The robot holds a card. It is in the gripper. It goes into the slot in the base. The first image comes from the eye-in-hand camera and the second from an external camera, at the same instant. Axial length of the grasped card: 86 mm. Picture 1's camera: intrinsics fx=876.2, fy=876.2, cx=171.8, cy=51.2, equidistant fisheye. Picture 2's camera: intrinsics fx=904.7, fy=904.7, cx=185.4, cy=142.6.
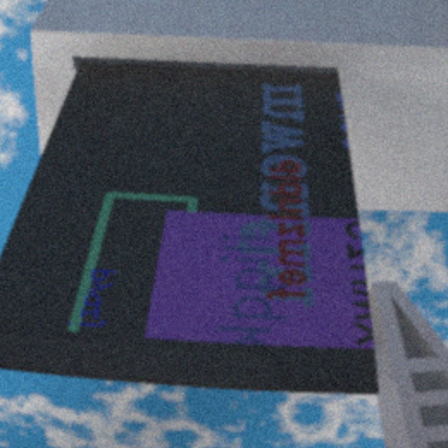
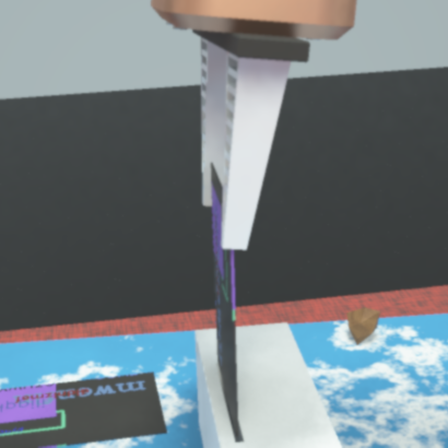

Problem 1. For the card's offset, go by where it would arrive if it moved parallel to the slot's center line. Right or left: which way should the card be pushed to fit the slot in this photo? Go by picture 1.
It should be pushed to the left.
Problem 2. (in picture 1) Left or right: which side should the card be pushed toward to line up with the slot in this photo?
left
